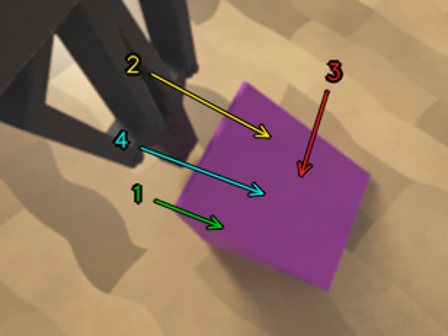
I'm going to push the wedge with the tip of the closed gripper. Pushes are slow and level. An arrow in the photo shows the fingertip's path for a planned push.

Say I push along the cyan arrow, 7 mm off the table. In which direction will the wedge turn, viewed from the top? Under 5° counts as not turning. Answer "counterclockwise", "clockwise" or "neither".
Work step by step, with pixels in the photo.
The push goes from (140, 148) to (262, 193).
In the photo, it goes mostly right.
The center of mass is at (269, 189). Projected to the push's height, it's at (271, 197).
The push's line passes through the center of mass.
Pushing right, through the center of mass, slides it with almost no turn.
Answer: neither
